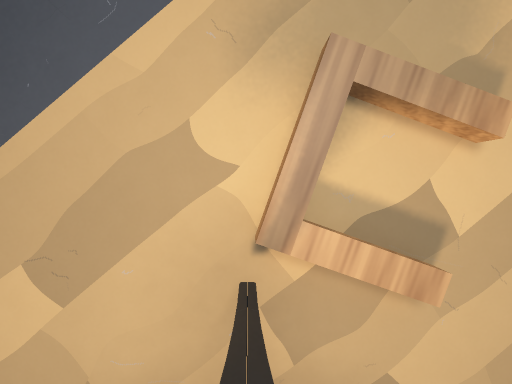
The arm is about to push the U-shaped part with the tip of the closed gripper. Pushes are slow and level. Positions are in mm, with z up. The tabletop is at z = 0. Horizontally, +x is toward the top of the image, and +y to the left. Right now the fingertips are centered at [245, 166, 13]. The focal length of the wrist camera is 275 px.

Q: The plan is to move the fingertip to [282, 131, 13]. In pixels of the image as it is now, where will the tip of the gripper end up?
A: [312, 217]

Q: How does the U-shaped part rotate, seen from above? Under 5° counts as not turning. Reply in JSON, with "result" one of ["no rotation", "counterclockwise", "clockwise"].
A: {"result": "no rotation"}
